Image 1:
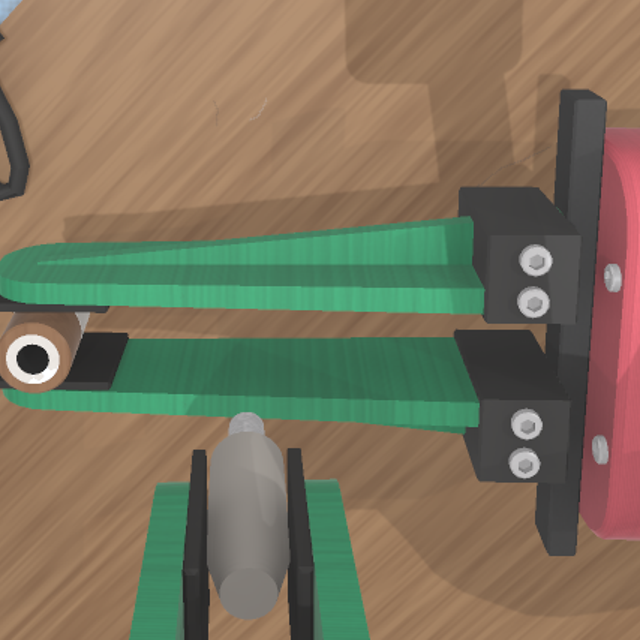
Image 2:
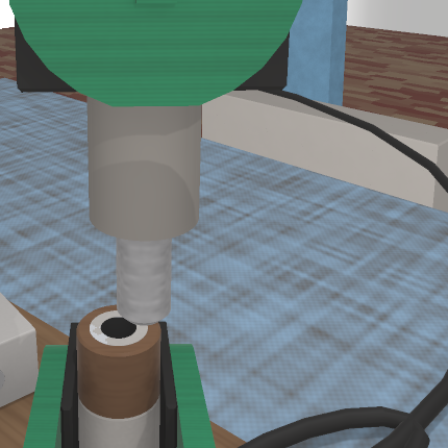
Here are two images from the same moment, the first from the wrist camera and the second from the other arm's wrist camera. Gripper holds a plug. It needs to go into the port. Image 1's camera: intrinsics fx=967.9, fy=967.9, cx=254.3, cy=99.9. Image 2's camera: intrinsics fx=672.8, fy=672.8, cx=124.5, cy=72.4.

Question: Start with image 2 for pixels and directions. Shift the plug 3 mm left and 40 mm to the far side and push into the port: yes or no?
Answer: Yes. It's already straight, so go ahead.
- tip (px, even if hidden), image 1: x=246, y=425
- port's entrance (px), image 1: x=32, y=359
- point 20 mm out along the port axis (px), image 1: x=7, y=414
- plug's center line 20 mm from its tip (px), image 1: x=247, y=502
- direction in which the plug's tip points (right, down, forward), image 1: [-0.02, -0.20, 0.98]
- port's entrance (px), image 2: x=118, y=327
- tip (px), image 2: x=143, y=314
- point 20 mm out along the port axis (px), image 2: x=118, y=218
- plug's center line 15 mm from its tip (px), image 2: x=144, y=176
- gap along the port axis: 29 mm
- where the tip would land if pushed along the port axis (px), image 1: x=245, y=344
